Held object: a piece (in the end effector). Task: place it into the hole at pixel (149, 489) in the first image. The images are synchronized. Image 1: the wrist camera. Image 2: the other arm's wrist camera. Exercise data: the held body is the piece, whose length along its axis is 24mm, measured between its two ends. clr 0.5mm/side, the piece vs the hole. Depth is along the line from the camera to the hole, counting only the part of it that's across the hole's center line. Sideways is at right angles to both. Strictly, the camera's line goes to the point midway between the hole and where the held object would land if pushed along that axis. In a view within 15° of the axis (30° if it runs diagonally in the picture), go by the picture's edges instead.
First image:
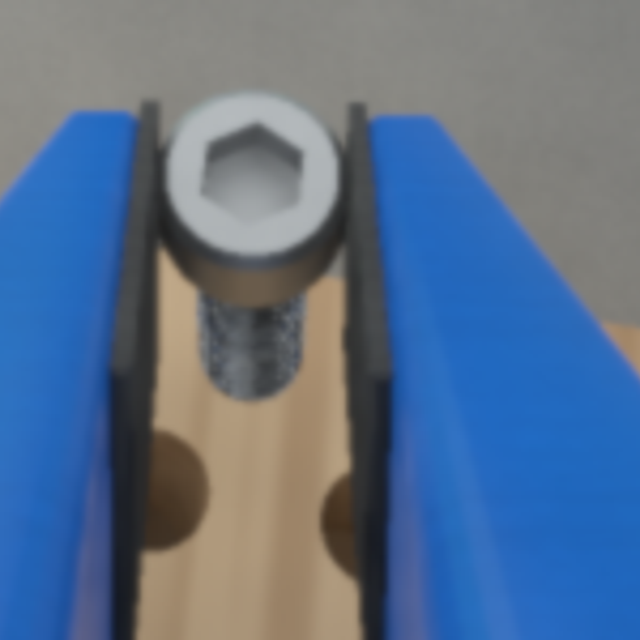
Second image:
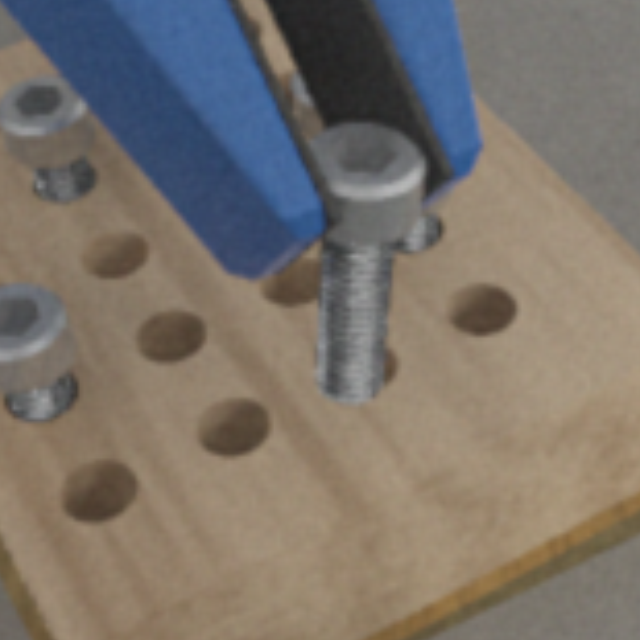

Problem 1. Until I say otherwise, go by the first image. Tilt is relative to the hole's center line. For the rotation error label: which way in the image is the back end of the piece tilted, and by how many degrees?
Left, 7.9°
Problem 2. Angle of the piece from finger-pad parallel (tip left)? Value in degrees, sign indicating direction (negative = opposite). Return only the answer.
0.0
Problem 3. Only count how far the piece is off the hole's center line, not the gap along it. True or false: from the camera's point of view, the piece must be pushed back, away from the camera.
False
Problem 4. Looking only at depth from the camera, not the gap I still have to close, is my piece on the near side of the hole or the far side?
It's on the far side.
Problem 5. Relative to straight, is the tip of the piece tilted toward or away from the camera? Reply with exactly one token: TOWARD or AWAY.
AWAY
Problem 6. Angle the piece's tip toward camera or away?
toward
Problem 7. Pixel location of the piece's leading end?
(251, 353)
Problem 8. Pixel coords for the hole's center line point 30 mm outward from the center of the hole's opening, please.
(224, 287)
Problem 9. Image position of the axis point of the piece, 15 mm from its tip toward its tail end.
(252, 246)
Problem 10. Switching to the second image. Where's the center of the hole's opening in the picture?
(360, 366)
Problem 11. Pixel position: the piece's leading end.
(349, 382)
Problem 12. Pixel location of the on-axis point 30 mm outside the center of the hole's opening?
(333, 108)
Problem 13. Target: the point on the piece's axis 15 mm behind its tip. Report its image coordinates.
(357, 246)
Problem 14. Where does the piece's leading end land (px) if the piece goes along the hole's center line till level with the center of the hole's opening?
(354, 429)
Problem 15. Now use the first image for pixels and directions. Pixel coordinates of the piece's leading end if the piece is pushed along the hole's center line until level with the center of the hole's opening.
(234, 392)
